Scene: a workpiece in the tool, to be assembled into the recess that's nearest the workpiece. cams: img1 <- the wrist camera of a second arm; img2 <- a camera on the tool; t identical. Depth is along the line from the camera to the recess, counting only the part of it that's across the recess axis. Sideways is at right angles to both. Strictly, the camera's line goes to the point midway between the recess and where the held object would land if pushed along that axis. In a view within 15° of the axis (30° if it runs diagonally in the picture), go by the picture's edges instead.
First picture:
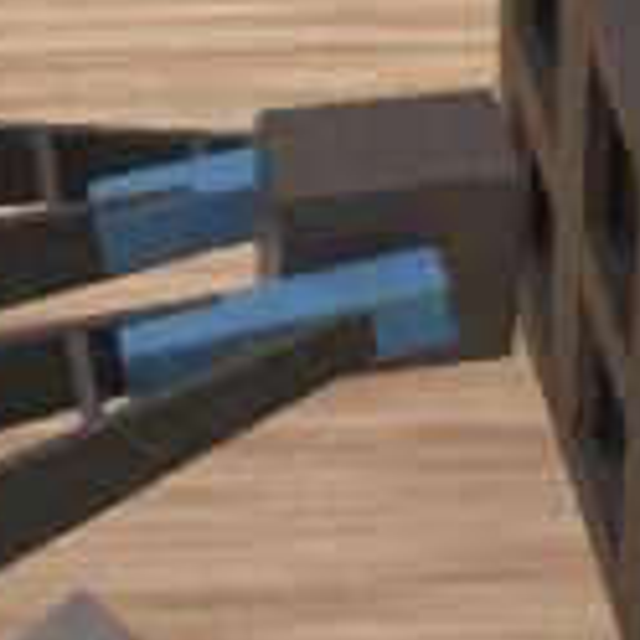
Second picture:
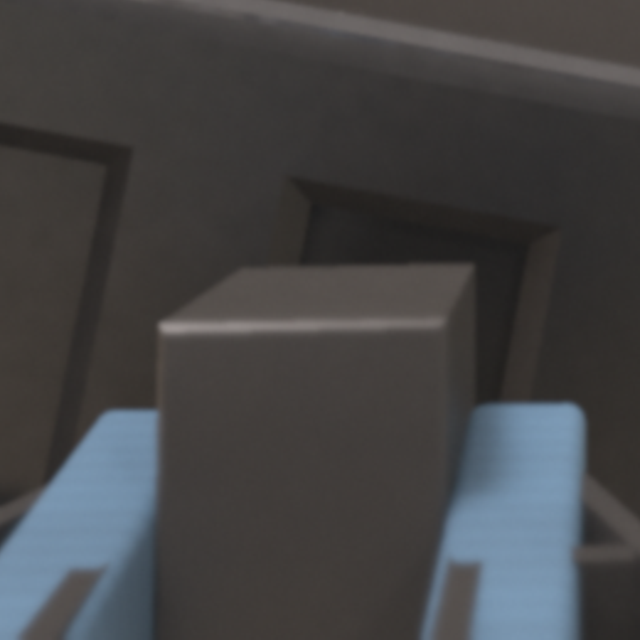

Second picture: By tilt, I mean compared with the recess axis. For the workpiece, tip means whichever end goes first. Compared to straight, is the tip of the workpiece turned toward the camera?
No

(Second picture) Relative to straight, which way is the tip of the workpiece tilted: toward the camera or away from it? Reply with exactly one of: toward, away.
away

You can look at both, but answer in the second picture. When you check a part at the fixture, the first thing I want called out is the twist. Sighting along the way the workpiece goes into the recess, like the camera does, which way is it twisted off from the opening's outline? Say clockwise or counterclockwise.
counterclockwise

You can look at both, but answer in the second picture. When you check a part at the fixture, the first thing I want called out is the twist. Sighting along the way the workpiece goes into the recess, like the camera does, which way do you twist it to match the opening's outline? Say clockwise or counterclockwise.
clockwise

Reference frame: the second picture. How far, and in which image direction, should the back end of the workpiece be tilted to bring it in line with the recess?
2° to the right

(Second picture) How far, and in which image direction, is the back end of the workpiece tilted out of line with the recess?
2° to the left
